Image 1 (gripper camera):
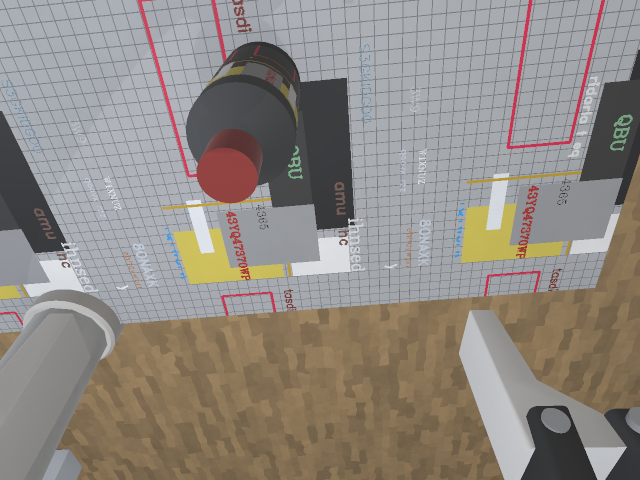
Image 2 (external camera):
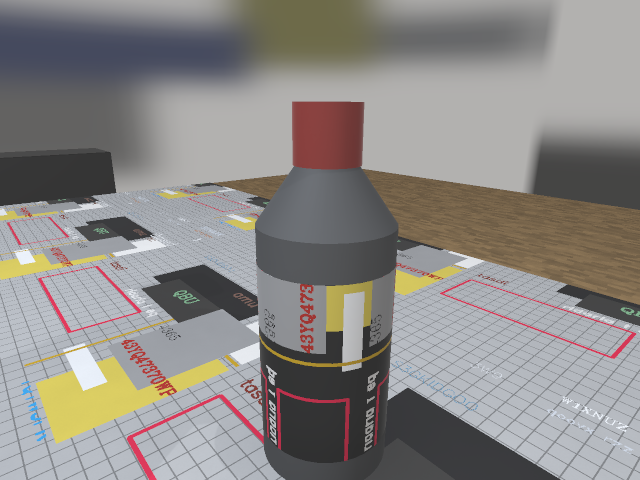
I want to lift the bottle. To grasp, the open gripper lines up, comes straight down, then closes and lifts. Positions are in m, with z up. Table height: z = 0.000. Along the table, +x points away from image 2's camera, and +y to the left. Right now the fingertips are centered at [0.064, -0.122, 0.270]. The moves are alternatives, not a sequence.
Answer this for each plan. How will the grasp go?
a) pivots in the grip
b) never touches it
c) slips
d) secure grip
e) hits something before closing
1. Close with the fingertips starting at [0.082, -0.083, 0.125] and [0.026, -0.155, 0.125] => c
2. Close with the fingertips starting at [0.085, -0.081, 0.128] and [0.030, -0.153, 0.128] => c
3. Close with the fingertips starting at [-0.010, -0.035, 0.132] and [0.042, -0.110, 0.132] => e
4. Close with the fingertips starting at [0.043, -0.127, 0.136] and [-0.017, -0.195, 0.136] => e
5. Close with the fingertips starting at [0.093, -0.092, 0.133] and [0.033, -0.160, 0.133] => b
